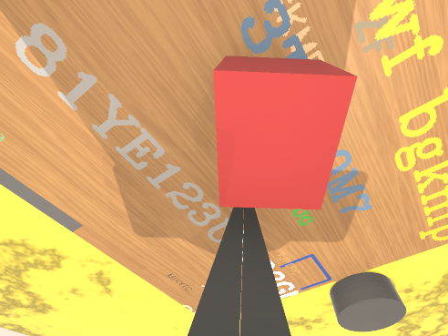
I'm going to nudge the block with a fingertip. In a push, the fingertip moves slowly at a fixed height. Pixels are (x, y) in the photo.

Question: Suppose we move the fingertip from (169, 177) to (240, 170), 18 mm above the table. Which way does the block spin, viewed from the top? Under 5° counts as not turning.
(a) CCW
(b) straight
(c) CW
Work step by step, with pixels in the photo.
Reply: In the photo, it goes mostly right.
The center of mass is at (271, 130).
The push's line passes below the center of mass.
Pushing right, below the center of mass, turns it counterclockwise.
Answer: a
